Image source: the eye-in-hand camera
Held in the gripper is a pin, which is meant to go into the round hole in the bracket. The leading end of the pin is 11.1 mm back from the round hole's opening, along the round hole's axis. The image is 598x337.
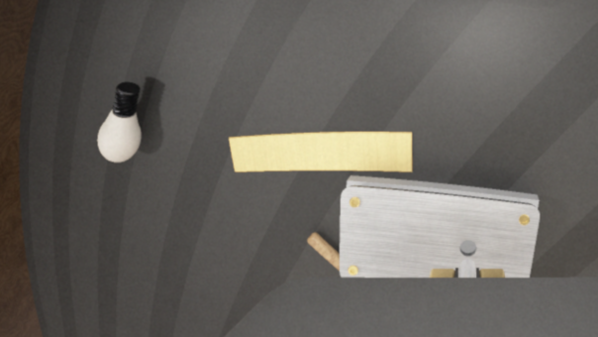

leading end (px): (467, 266)
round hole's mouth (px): (468, 248)
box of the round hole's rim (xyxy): [459, 240, 476, 256]
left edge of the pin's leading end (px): (460, 266)
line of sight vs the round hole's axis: 17.5°
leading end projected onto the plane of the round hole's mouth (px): (467, 255)
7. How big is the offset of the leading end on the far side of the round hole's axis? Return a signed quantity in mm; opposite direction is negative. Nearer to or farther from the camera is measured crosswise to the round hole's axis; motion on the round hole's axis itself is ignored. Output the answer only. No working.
2.9
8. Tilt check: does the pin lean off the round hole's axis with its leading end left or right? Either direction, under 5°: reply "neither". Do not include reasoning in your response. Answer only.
neither
